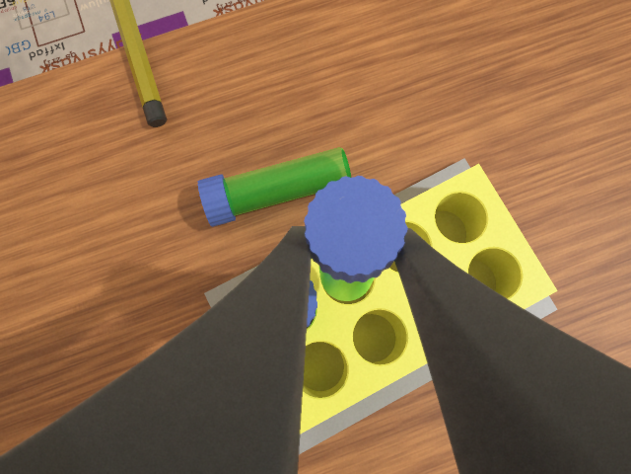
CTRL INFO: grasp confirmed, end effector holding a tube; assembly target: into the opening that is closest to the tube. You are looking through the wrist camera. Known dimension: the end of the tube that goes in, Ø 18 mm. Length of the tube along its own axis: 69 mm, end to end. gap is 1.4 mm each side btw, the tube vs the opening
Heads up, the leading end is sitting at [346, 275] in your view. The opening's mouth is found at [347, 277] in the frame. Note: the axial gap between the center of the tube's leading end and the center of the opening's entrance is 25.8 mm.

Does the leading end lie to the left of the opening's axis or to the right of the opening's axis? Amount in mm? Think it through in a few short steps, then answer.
Leading end at [346, 275], opening at [347, 277]
Gap along the axis ≈ 25.8 mm
Pushed straight in, it lands at [342, 283]
Its miss has a component of 4.7 px to the left
Scale that way ≈ 2.55 px/mm
Offset = 4.7 / 2.55 = 1.8 mm
Answer: left, 1.8 mm

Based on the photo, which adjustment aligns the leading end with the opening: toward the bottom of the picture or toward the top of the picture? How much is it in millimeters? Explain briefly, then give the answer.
Leading end at [346, 275], opening at [347, 277]
Gap along the axis ≈ 25.8 mm
Pushed straight in, it lands at [342, 283]
Its miss has a component of 6.4 px toward the bottom of the picture
Scale that way ≈ 2.54 px/mm
Offset = 6.4 / 2.54 = 2.5 mm
Answer: up, 2.5 mm

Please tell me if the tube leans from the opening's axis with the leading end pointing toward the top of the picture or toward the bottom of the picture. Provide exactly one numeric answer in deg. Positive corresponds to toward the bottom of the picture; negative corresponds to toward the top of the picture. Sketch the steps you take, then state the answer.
Leading end at [346, 275]
50 mm back along its center line: [352, 243]
If it were straight, that would be at [356, 249]
The difference has a component of 6.0 px toward the top of the picture
At about 3.91 px/mm, that's 6.0 / 3.91 = 1.5 mm
Its rear end leans asin(1.5 / 50) = 2° that way, so its leading end points toward the bottom of the picture
Answer: +2
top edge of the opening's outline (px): [347, 251]
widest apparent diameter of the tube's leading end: 47 px
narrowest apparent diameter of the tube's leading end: 46 px
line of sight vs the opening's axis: 8°
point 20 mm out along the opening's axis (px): [350, 270]
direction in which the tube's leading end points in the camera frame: [0.02, 0.23, 0.97]
